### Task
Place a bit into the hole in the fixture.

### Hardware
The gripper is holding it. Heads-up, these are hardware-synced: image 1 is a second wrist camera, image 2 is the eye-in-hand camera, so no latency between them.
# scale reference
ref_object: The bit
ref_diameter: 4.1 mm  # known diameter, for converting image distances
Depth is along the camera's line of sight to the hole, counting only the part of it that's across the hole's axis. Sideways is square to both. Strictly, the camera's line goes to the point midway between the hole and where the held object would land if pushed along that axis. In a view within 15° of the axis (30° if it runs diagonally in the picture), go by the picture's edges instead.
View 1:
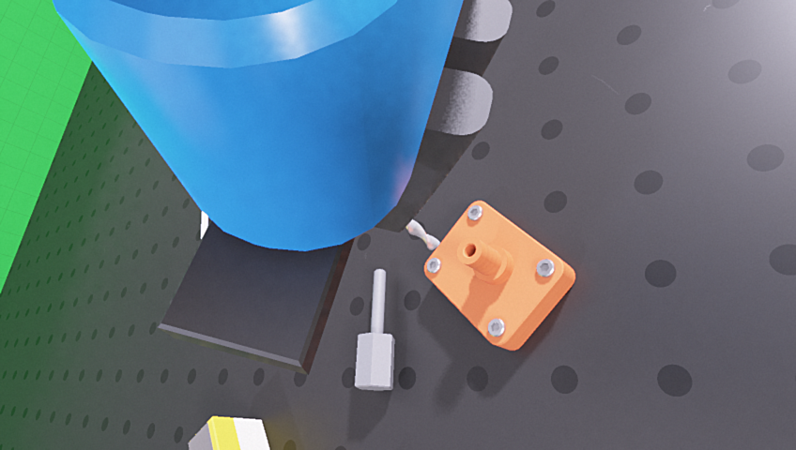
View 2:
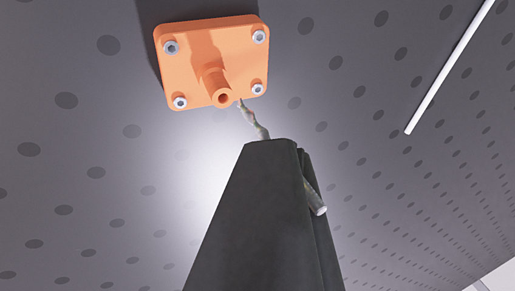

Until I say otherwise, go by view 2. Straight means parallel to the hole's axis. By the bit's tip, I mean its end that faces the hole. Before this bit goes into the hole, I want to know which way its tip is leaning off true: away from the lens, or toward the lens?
Toward the lens
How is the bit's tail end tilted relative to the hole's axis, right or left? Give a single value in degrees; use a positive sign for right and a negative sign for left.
5.4
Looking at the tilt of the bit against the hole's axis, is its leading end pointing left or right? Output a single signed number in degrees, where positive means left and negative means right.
5.4
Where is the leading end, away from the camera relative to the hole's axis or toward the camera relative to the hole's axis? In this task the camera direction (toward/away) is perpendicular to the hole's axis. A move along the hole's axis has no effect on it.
toward
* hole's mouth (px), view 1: (469, 250)
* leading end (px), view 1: (434, 246)
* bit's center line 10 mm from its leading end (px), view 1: (416, 231)
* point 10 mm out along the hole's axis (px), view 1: (453, 240)
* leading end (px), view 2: (239, 102)
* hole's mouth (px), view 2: (223, 98)
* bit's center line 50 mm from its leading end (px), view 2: (316, 204)
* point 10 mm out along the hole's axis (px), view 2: (230, 111)
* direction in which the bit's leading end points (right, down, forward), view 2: [-0.48, -0.67, 0.57]
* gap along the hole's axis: 12.1 mm
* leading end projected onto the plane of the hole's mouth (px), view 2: (230, 86)
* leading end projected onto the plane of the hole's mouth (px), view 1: (454, 257)
